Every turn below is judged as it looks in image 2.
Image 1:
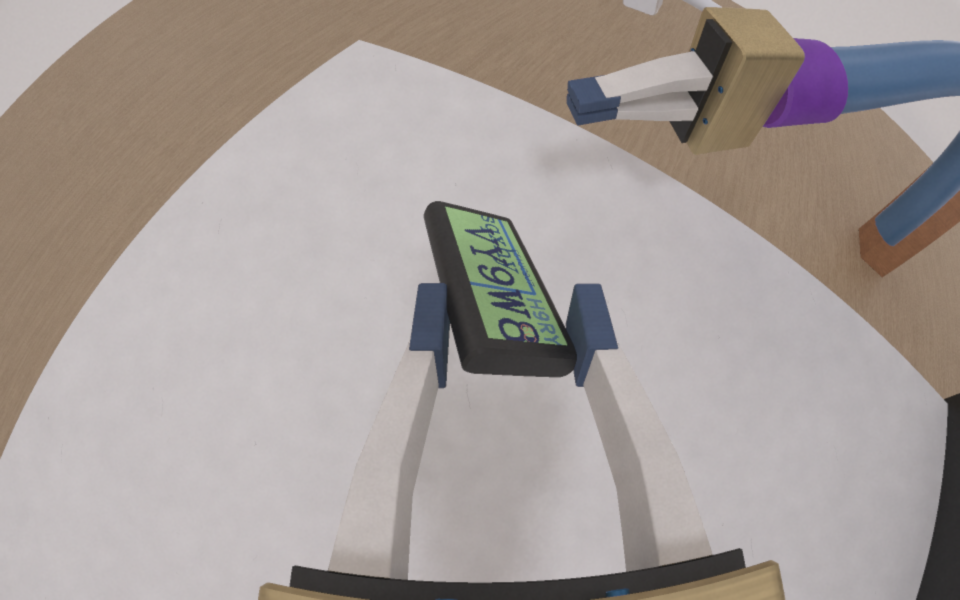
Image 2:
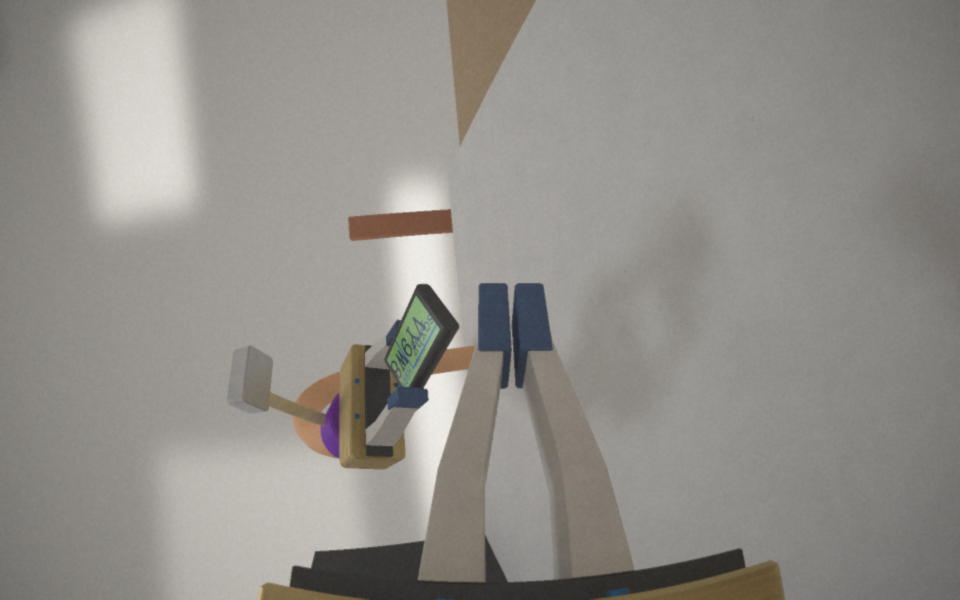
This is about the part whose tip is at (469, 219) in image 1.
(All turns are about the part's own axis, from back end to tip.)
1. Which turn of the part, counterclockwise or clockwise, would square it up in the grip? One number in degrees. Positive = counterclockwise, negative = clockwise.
-25
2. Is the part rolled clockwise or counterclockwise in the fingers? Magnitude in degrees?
Counterclockwise, 25°
